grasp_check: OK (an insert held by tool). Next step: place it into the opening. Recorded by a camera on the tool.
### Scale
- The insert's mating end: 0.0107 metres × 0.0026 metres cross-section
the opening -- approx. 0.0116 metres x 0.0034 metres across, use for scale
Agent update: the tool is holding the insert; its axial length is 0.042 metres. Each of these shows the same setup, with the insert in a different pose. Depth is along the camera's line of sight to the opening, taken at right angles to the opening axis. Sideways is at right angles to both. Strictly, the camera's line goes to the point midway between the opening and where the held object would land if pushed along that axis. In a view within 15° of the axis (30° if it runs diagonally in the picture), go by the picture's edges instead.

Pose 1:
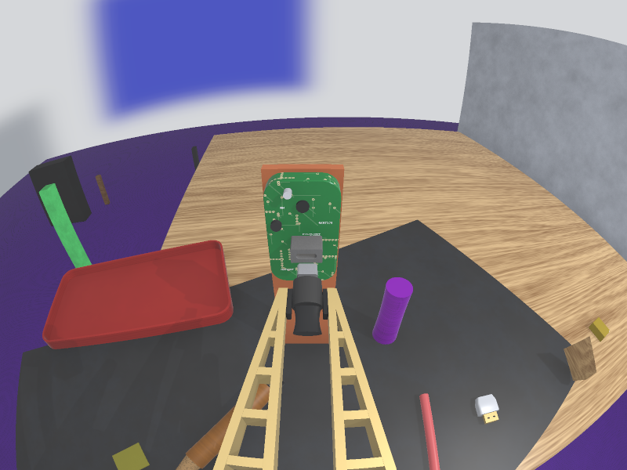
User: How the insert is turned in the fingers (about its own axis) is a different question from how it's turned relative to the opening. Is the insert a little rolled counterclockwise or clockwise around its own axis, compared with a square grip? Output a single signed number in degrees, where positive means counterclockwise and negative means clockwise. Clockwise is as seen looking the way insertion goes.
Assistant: -1

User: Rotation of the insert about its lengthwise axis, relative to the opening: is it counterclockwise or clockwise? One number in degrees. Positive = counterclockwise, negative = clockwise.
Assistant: -1

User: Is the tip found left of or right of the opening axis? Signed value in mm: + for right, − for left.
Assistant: 0.7

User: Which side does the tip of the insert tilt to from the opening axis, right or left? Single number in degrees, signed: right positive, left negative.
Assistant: -1
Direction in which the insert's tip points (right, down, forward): [-0.01, -0.66, 0.75]

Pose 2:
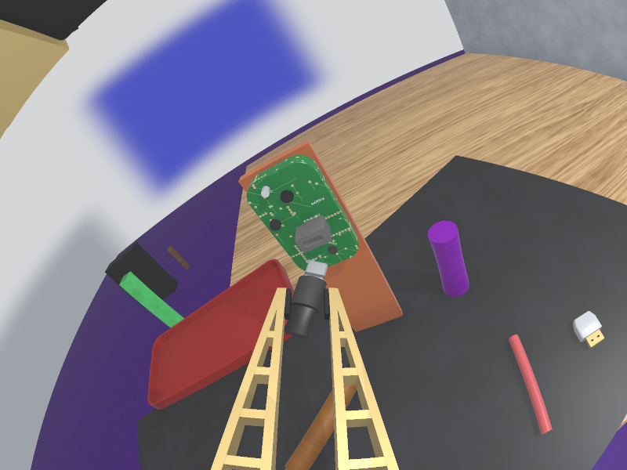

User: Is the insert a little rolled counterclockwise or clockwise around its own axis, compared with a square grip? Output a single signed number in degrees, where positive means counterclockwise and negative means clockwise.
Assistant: 1

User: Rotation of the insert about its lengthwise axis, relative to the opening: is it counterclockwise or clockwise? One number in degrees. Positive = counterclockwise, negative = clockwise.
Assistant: -29

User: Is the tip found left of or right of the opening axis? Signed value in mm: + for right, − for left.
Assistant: 2.2

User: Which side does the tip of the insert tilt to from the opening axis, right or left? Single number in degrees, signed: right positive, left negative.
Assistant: 16
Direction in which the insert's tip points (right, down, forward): [0.26, -0.72, 0.65]

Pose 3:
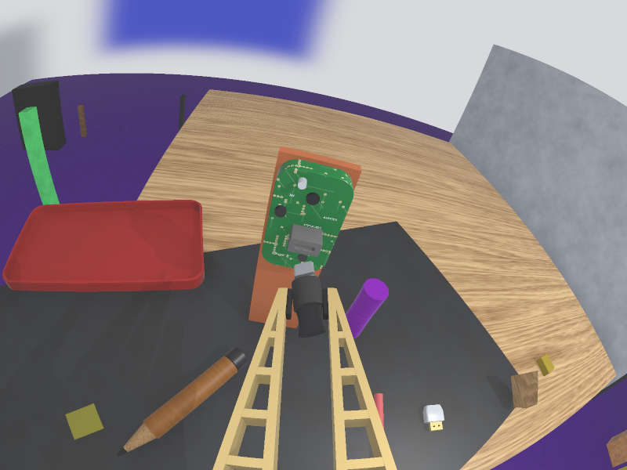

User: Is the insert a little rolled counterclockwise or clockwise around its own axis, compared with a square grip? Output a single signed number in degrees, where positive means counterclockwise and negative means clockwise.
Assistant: 14

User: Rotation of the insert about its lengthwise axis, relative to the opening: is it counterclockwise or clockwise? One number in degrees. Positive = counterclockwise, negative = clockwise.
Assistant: 28

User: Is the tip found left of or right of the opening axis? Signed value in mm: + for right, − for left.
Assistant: -0.1

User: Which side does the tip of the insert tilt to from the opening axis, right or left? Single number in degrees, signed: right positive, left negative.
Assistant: -8
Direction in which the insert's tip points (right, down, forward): [-0.11, -0.69, 0.72]

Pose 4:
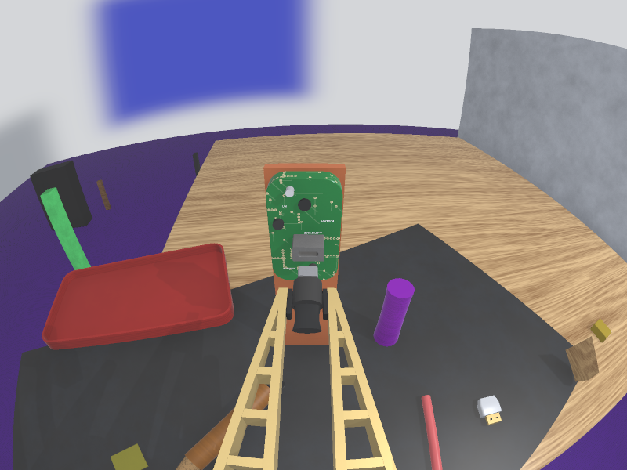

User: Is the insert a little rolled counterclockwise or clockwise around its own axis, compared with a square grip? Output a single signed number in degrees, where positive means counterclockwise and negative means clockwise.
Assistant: 0

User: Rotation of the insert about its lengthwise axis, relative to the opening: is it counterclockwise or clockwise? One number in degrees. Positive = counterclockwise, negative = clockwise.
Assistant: 0

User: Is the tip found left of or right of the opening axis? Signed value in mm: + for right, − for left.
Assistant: 0.0

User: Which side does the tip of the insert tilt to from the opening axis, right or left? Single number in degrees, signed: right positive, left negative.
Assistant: 0
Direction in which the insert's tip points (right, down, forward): [0.00, -0.58, 0.82]

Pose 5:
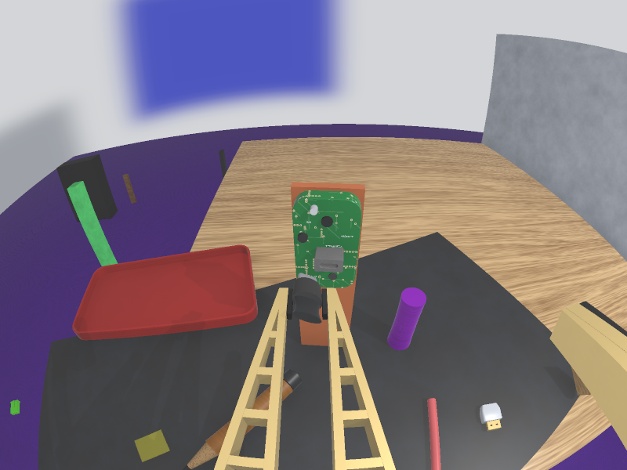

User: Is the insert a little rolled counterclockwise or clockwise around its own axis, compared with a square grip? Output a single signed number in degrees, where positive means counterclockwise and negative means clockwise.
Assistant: -21

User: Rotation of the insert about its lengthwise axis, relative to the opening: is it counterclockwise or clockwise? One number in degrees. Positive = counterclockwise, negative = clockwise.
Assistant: -22

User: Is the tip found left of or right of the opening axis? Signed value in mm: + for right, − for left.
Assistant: -11.9

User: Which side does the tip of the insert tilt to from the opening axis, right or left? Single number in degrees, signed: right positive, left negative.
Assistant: -4
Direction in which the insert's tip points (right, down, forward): [-0.02, -0.27, 0.96]

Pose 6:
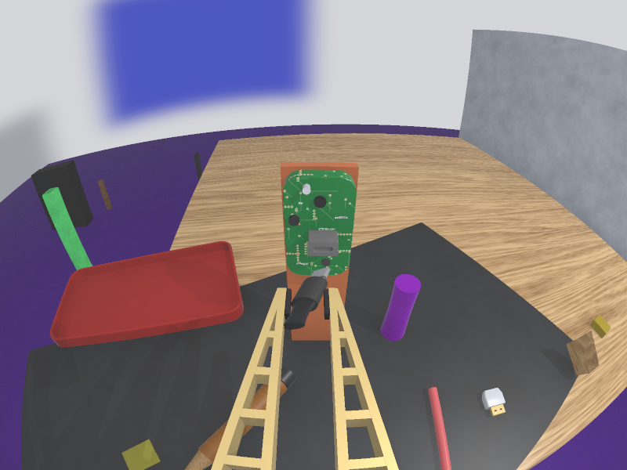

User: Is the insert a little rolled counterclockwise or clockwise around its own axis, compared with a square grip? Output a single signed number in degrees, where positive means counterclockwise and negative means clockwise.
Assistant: 31

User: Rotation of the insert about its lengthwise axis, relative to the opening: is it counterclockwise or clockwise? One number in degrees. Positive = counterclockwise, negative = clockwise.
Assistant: 31

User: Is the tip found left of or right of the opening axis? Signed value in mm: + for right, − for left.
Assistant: -1.2

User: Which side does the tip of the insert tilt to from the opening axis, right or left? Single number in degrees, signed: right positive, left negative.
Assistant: 19
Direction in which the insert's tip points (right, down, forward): [0.32, -0.49, 0.81]

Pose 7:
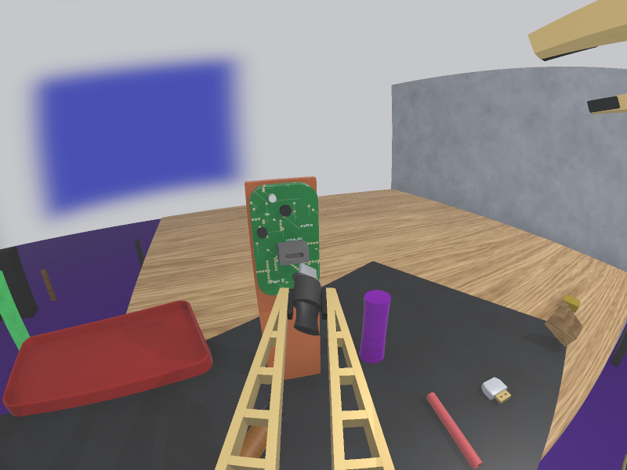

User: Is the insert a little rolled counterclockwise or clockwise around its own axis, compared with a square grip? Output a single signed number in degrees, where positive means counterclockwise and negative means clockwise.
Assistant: -31

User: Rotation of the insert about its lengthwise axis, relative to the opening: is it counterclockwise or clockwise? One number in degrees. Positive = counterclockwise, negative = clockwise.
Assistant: -31

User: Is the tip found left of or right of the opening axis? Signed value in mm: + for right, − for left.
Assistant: 4.0

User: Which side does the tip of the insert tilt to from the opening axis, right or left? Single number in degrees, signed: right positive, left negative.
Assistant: 19
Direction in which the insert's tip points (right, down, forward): [0.00, -0.58, 0.82]

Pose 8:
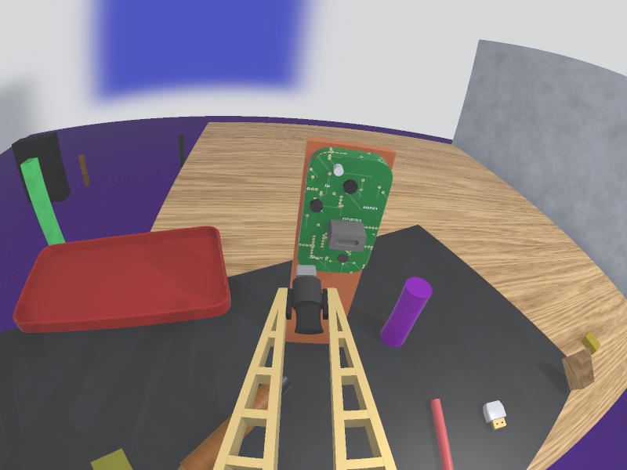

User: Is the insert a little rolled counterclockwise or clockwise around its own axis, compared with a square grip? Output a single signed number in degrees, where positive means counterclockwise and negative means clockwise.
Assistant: -4

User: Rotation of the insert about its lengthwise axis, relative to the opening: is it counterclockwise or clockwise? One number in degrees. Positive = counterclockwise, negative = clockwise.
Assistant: 3

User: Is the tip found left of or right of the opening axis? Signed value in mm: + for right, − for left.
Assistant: -23.1

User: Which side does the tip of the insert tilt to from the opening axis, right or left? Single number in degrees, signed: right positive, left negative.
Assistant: -1
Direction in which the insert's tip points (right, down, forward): [-0.05, -0.61, 0.79]
